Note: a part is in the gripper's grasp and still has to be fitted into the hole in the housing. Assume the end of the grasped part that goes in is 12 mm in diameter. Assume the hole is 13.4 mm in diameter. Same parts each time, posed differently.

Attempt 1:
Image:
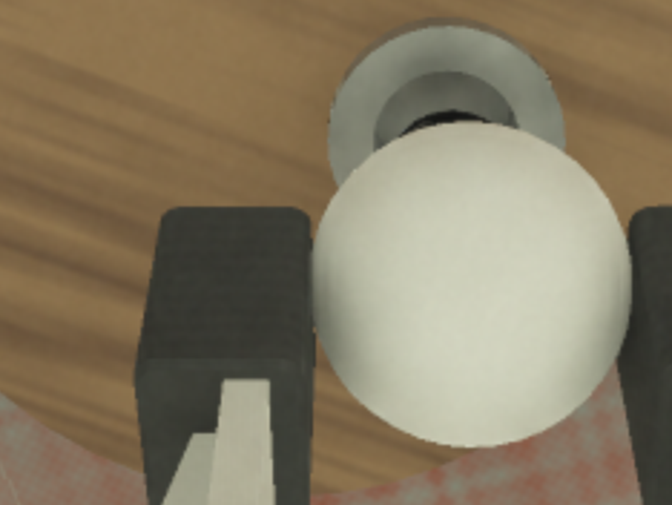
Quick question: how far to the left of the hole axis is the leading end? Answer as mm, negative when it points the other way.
0

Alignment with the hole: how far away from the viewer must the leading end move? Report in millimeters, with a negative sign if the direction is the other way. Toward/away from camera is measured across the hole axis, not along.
0

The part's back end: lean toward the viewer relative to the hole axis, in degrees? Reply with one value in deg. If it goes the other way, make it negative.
0
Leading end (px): (451, 173)
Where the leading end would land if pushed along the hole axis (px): (446, 142)
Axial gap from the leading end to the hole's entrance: 10 mm

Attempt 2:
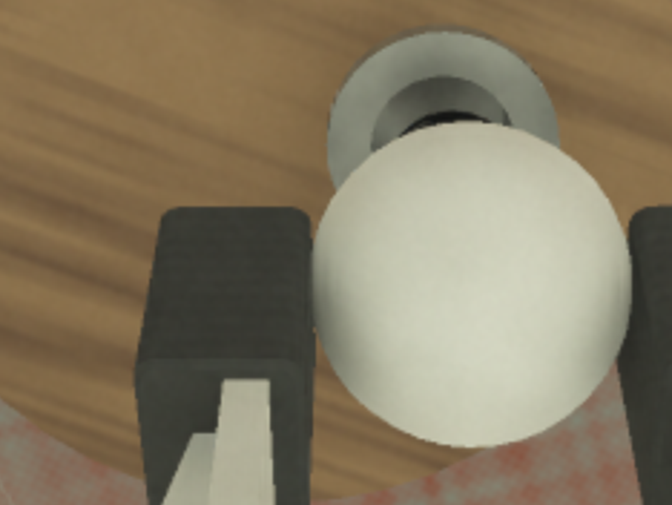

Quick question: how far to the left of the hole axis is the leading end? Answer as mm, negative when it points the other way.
0

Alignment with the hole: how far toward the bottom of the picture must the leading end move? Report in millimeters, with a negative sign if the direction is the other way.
1

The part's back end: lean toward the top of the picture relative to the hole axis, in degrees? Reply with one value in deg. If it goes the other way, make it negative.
-2
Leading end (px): (451, 173)
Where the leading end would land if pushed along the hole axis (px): (444, 139)

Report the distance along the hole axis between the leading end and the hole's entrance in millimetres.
Hard to tell when looking along the axis: roughly 10 to 26 mm. A look from the side would settle it.
